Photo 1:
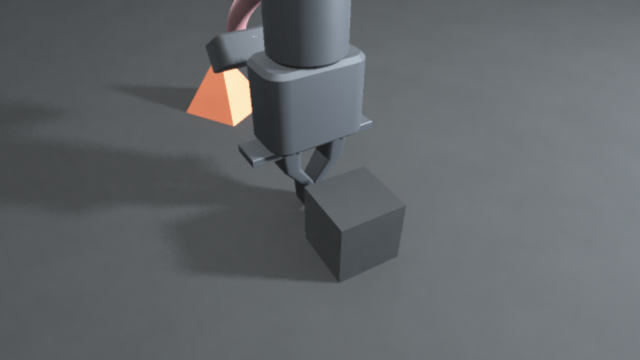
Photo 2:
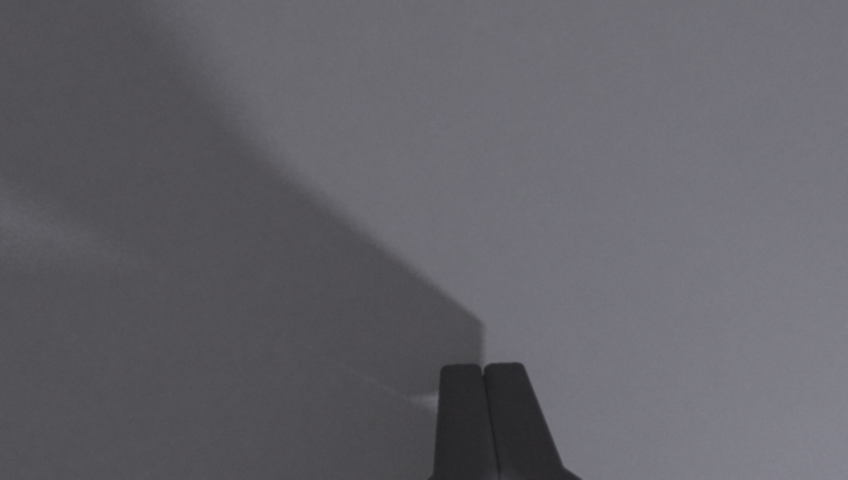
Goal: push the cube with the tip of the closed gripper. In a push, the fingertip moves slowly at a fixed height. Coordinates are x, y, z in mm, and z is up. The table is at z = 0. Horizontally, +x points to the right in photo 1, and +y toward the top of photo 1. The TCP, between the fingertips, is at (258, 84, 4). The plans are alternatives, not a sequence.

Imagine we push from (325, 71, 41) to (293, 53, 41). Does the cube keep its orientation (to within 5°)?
No.

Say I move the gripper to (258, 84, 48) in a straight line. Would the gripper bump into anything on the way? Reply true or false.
false

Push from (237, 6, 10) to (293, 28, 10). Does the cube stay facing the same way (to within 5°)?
No

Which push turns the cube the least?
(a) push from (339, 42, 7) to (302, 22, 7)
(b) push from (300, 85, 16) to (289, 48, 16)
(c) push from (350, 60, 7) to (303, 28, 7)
(b)

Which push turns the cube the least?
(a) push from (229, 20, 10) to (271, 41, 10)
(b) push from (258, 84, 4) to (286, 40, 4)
(b)
